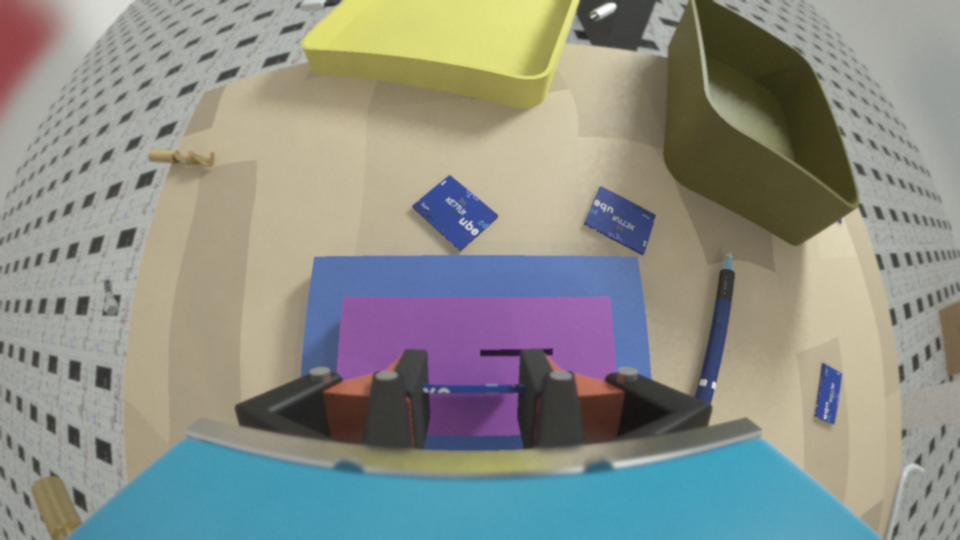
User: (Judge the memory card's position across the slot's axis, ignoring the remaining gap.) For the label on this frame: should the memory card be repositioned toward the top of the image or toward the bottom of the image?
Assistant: Top
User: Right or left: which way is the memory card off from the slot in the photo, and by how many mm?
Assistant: Left, 14.2 mm
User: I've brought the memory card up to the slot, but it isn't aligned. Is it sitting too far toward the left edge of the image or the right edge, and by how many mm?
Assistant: The left edge, 14.2 mm
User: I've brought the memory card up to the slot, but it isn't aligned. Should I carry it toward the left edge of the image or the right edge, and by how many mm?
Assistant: The right edge, 14.2 mm
